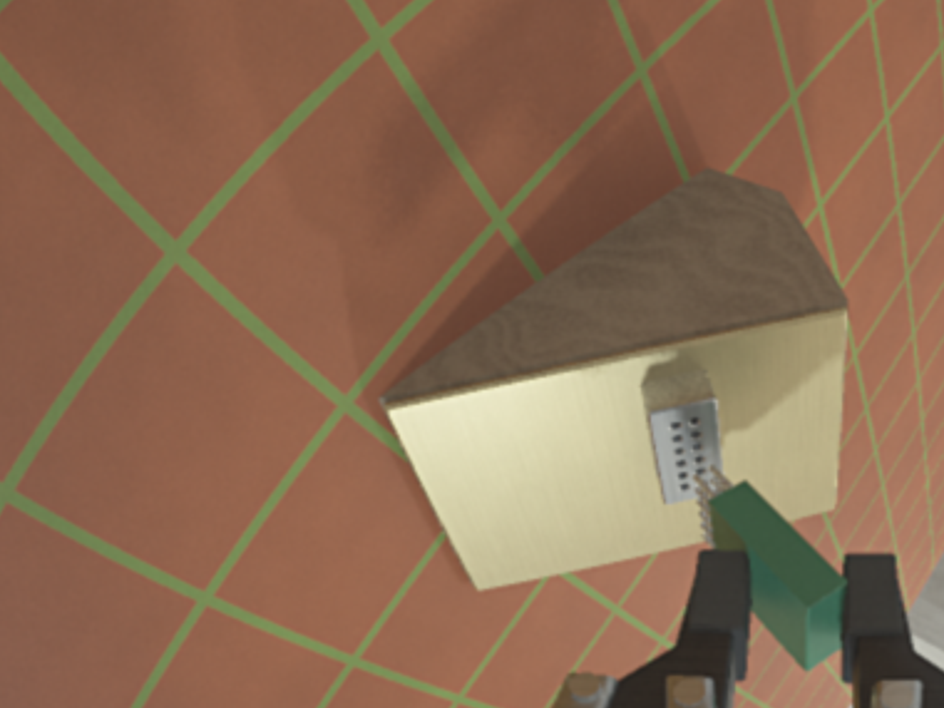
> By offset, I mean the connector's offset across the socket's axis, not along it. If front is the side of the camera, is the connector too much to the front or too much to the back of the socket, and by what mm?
Too much to the back, 5.4 mm.
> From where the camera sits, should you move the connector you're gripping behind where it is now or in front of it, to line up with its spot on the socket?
In front
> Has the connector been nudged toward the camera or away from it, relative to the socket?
Away from it
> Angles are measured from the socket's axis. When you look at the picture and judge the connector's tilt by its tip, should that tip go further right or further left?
The tip should go further right.
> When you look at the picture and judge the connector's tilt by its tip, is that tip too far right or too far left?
The tip is too far left.
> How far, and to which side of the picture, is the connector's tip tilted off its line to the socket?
20° to the left
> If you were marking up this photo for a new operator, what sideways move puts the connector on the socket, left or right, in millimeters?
Left, 0.8 mm
